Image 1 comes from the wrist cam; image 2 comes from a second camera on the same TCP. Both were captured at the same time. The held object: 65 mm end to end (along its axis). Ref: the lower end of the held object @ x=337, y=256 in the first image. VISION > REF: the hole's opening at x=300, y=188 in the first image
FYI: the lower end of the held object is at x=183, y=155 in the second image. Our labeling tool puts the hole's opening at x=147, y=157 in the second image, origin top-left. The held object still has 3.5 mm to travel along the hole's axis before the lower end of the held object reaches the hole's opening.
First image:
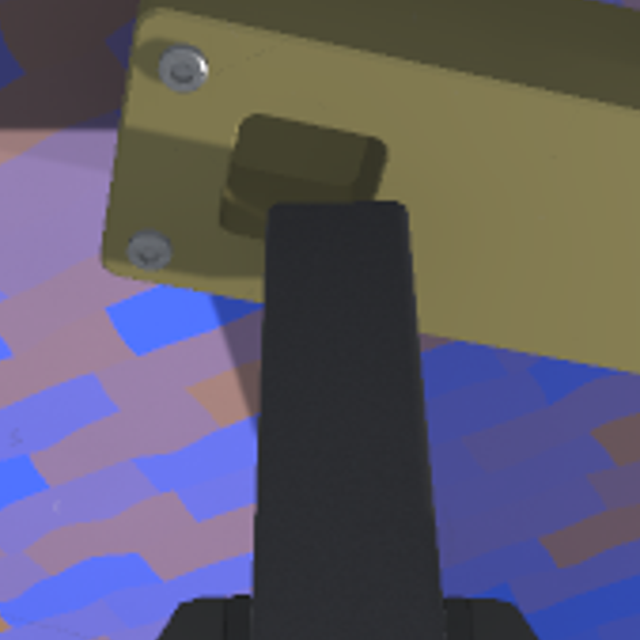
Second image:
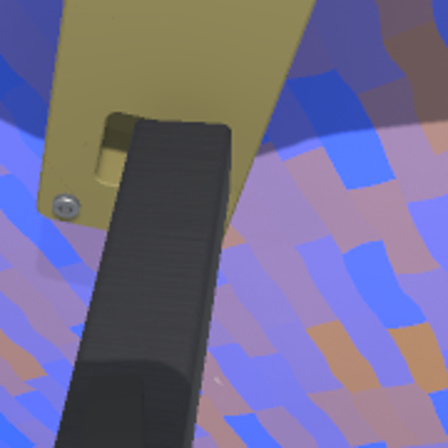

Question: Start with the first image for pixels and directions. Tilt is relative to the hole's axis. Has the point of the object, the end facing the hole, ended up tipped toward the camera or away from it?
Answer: Away from it

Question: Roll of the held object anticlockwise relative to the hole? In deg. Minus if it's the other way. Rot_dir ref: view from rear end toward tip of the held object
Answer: 14

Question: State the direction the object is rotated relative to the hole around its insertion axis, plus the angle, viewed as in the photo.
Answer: counterclockwise, 14°

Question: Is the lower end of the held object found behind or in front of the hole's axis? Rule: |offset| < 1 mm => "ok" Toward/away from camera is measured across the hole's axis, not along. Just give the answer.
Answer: Behind

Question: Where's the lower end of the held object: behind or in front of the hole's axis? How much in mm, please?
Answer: Behind, 6 mm

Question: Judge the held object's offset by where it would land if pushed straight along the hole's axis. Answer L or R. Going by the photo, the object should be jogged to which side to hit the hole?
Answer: L

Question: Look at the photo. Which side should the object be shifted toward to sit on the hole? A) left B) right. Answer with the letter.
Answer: A

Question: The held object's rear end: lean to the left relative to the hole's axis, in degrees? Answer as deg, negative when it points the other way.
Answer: -1
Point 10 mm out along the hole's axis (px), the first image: x=298, y=244
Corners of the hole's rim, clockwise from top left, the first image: x=242, y=112, x=390, y=142, x=353, y=259, x=215, y=232
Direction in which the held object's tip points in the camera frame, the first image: [0.00, -0.68, 0.73]
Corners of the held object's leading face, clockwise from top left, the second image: x=140, y=119, x=227, y=124, x=225, y=189, x=144, y=183
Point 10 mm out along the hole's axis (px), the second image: x=140, y=200
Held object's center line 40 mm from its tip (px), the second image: x=145, y=353
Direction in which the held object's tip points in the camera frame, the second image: [0.18, -0.78, 0.60]
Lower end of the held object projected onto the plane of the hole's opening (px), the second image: x=185, y=140
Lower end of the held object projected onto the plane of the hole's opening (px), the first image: x=337, y=236
